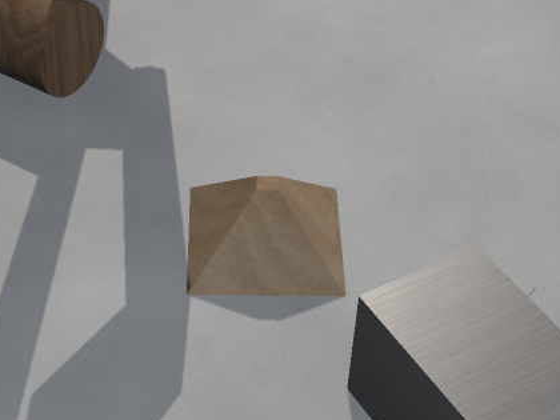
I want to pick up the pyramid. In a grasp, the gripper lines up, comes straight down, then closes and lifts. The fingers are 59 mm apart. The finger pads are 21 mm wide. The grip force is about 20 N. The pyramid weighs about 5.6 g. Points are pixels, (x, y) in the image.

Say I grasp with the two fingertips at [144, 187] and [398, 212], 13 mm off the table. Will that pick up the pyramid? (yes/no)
no
